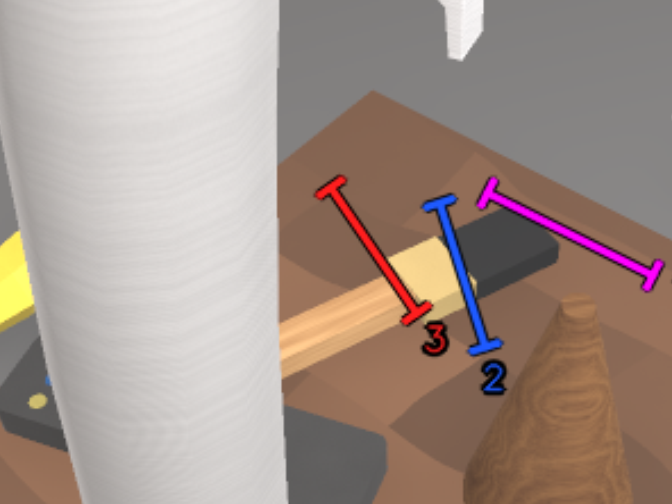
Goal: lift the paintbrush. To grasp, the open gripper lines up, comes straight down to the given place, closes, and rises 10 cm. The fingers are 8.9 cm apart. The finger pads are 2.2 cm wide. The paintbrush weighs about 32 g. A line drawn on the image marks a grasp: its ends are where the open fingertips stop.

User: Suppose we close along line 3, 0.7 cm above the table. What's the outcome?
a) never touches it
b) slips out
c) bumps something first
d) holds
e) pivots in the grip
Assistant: c
